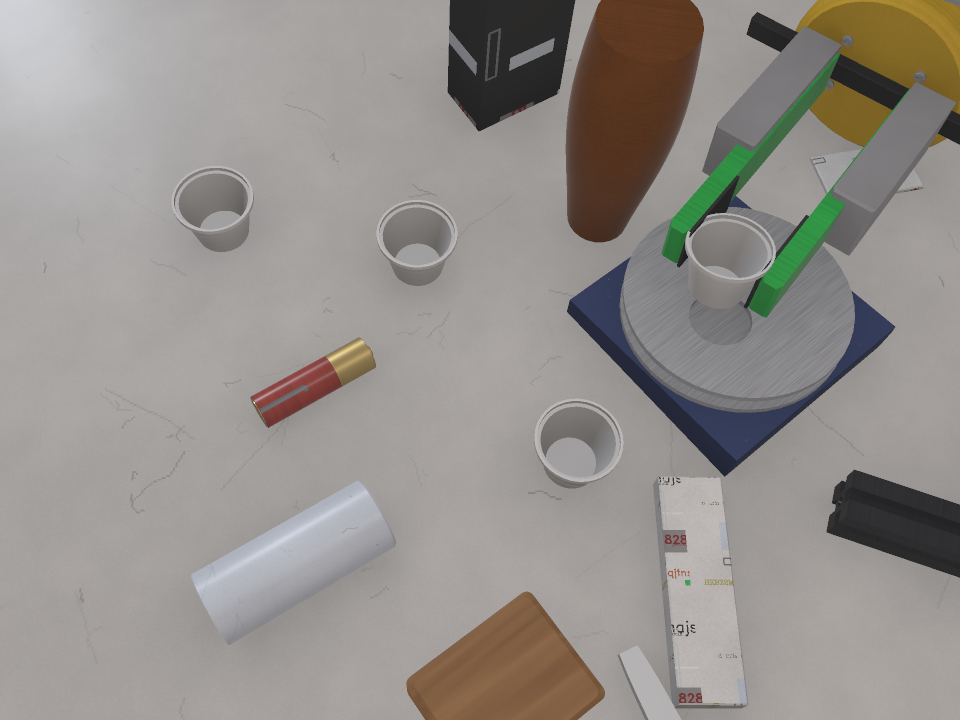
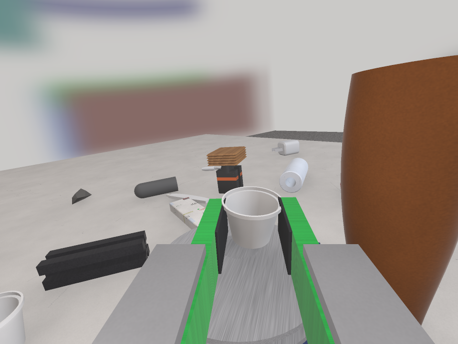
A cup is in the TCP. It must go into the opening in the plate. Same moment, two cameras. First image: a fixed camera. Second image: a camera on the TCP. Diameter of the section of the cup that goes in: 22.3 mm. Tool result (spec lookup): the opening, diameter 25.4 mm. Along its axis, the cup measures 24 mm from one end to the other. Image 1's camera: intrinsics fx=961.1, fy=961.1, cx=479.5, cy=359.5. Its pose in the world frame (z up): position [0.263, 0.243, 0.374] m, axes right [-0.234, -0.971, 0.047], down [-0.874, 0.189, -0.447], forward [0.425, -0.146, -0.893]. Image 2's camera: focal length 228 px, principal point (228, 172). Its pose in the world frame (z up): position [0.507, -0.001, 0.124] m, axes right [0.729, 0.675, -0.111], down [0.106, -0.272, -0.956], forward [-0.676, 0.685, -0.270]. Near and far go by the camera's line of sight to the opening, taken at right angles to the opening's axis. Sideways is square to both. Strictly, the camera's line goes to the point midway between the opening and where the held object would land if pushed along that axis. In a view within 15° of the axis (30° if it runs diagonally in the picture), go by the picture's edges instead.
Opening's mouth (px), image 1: (720, 318)
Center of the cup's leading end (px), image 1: (716, 286)
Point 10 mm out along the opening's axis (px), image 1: (726, 304)
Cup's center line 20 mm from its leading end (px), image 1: (728, 253)
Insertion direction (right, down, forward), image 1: [0.00, 0.50, 0.87]
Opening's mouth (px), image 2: (239, 245)
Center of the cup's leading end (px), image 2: (250, 235)
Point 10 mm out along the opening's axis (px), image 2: (238, 231)
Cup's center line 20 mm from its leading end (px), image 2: (251, 206)
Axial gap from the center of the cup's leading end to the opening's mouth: 10.2 mm
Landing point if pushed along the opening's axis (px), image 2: (251, 250)
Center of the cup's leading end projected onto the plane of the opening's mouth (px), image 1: (711, 300)
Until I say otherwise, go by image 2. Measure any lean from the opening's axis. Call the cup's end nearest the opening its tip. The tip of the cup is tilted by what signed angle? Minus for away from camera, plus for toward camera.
-5.1°
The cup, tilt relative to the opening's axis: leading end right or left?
Left
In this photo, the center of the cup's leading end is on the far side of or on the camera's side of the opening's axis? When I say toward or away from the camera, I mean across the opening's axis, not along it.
Camera's side
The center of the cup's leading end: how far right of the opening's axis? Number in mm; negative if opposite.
+7.3
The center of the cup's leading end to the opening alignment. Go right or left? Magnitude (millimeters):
Left, 7.3 mm
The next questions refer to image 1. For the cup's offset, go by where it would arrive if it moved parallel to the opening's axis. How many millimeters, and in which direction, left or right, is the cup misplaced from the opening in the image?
6.0 mm, left
